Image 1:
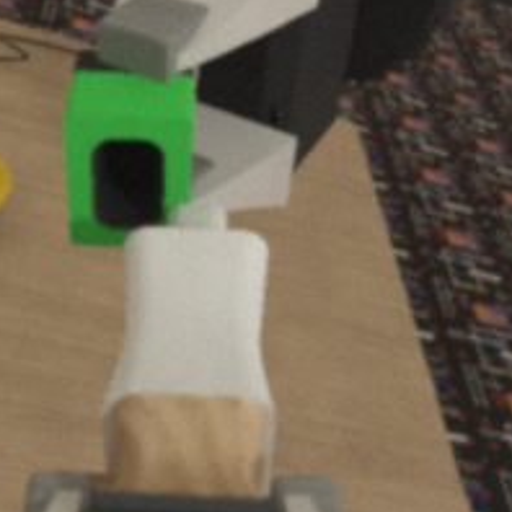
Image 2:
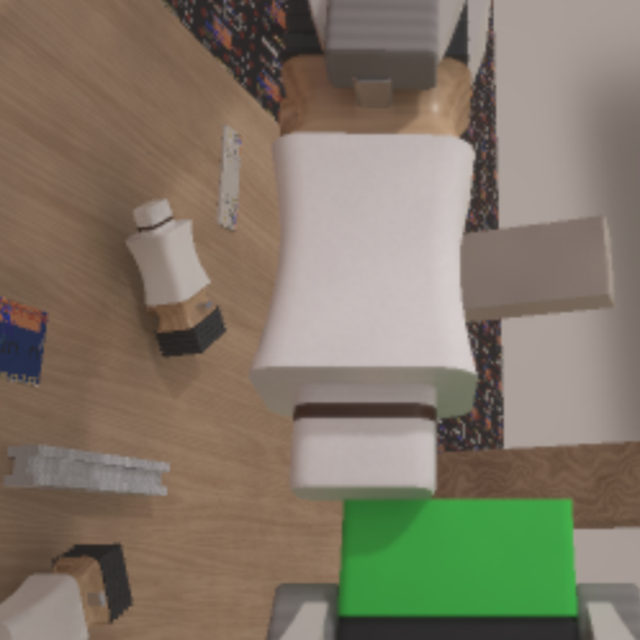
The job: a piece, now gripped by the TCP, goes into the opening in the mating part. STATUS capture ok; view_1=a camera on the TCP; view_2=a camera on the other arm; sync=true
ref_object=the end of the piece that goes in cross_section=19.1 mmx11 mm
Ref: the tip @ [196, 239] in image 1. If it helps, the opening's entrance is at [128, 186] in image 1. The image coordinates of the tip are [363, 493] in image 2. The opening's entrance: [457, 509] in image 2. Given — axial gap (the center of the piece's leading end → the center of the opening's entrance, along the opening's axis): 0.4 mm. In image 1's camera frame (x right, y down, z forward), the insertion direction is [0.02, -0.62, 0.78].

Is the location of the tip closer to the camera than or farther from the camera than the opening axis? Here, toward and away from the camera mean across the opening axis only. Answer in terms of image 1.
Farther

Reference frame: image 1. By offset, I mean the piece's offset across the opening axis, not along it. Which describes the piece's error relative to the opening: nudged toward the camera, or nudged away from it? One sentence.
It's nudged away from the camera.

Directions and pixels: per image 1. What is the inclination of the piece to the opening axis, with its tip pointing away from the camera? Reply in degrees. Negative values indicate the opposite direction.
-0.3

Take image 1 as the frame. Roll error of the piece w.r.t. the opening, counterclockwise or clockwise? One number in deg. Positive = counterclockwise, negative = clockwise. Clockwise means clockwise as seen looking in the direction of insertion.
2.0

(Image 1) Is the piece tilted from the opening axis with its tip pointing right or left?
Right

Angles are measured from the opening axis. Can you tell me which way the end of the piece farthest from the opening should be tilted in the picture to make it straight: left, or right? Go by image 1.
Right

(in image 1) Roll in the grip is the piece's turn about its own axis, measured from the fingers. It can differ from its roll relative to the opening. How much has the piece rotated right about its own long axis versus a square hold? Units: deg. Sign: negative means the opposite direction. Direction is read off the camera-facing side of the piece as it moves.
0.0
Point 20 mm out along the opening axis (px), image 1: [121, 261]
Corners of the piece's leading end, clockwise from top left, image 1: [169, 203], [225, 205], [222, 274], [170, 272]
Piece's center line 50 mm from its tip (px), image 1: [186, 468]
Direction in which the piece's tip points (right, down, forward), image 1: [0.06, -0.63, 0.78]
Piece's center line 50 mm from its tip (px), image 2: [376, 167]
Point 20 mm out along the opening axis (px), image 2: [457, 376]
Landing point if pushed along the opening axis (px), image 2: [363, 496]
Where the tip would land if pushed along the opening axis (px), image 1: [196, 238]

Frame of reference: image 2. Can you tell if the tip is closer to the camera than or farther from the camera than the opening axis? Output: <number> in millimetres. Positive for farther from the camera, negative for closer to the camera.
-12.7
